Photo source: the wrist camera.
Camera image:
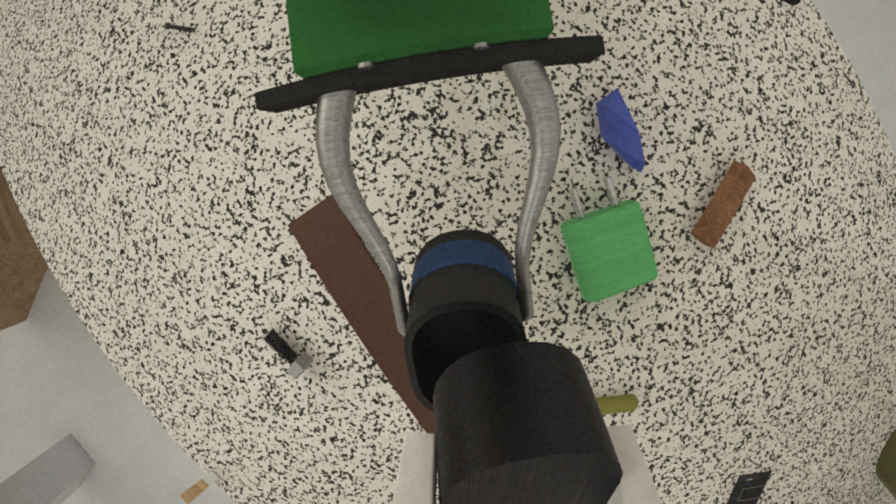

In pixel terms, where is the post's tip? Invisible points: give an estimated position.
(467, 366)
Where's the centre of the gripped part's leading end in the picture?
(508, 406)
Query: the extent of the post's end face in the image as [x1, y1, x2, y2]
[404, 301, 528, 418]
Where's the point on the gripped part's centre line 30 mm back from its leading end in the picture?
(527, 499)
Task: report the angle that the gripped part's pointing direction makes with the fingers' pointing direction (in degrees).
4°
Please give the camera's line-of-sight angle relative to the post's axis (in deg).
39°
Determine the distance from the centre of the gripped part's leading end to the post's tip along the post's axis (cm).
1.45 cm
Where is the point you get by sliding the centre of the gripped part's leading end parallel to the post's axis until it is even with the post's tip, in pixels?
(504, 373)
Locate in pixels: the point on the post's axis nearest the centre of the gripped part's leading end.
(468, 398)
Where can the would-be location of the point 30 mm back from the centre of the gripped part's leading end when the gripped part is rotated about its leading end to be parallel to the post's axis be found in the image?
(519, 491)
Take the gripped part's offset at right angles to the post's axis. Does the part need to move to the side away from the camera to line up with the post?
No
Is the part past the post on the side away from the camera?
Yes
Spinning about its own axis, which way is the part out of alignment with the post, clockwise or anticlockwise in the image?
It's out clockwise.
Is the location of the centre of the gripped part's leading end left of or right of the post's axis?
Right
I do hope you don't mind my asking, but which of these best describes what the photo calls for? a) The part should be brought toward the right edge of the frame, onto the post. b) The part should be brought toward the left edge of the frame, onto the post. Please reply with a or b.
b
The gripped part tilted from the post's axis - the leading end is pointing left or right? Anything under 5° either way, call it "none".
none
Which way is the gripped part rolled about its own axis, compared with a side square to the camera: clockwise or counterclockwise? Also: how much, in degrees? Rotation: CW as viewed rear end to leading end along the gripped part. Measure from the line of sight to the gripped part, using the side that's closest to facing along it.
Clockwise, 12°
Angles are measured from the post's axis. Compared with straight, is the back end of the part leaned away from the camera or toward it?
Away from the camera
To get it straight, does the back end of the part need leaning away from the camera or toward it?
Toward the camera
